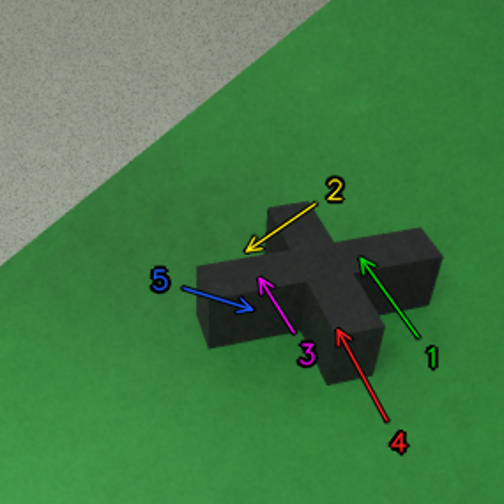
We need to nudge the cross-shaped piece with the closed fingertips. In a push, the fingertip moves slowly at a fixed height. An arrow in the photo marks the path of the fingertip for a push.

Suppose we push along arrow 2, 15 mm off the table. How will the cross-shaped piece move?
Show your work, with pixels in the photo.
The push goes from [315, 203] to [246, 250].
In the photo, it goes mostly left.
The center of mass is at [317, 286].
The push's line passes above the center of mass.
Pushing left, above the center of mass, turns it counterclockwise.
Answer: It slides, and turns counterclockwise by about 35° (seen from above).
